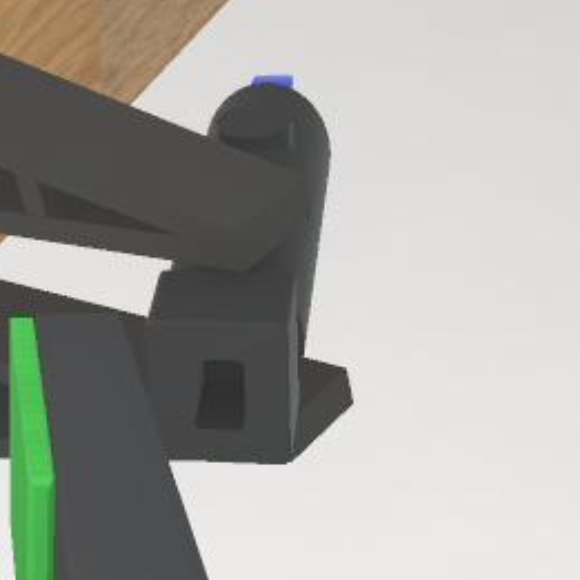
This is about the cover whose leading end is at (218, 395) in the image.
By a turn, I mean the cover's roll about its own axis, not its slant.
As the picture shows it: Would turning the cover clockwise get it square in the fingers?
No
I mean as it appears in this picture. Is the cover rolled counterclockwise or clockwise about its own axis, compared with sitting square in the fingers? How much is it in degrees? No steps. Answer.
Clockwise, 10 degrees
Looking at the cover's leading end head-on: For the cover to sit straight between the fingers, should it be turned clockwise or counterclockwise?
Counterclockwise
